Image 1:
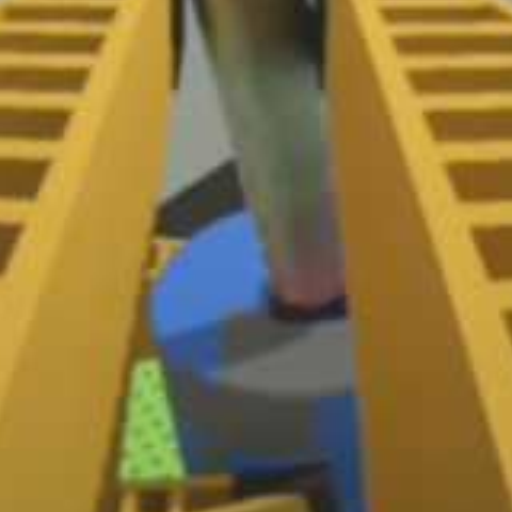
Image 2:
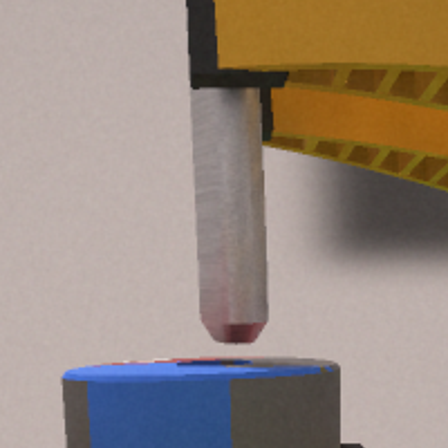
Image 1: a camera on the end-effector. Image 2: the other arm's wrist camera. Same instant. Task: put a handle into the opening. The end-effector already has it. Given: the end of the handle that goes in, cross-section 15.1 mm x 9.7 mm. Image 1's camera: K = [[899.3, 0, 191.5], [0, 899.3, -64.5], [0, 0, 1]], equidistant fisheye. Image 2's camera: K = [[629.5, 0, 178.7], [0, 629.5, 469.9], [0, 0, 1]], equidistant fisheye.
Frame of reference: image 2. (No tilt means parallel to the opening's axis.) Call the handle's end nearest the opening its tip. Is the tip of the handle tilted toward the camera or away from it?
away

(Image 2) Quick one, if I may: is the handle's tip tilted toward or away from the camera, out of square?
Away

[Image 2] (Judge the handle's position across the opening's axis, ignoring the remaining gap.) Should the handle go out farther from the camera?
No

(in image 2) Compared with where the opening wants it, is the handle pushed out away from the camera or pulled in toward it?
Pushed out

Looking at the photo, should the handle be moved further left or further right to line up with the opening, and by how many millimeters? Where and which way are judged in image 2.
Further left, 3.8 mm

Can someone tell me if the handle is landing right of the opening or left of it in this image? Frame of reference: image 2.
It's landing right of it.
